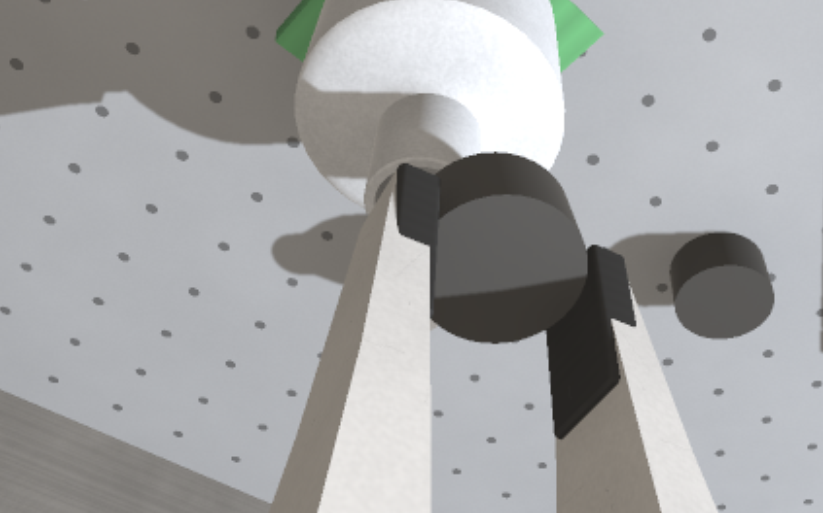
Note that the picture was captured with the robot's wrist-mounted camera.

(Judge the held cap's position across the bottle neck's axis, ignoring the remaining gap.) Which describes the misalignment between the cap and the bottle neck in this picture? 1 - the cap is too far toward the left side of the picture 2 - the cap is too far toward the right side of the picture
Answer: 2

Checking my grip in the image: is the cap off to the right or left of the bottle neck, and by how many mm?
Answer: Right, 11.1 mm

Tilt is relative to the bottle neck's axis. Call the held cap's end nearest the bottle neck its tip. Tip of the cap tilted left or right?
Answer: Left

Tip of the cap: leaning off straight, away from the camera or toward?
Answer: Away

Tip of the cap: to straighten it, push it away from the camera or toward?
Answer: Toward

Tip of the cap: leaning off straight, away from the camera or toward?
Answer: Away

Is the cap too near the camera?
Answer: Yes

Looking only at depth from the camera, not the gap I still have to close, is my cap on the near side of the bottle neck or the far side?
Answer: It's on the near side.

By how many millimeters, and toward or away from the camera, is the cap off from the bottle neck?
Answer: 5.3 mm toward the camera.
